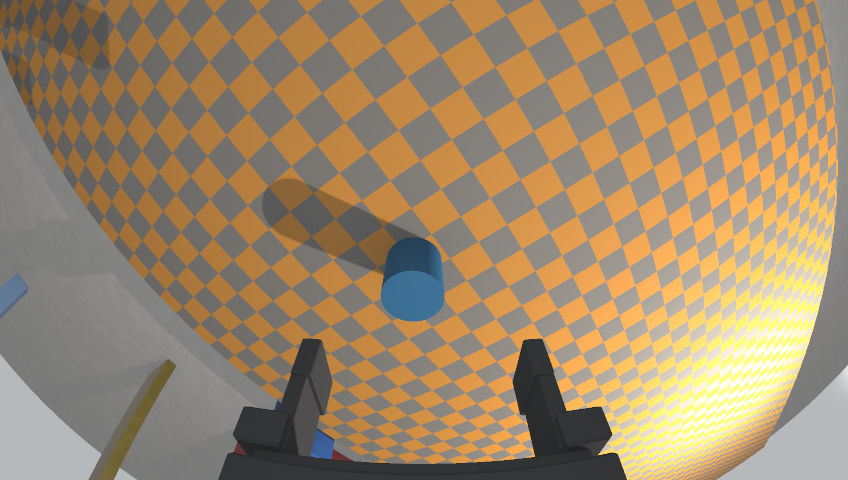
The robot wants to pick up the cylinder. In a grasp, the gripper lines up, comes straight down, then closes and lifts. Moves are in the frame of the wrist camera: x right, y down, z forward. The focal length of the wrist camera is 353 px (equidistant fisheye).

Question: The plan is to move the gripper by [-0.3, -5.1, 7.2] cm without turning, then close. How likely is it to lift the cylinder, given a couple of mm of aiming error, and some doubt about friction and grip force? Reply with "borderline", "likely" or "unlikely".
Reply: unlikely
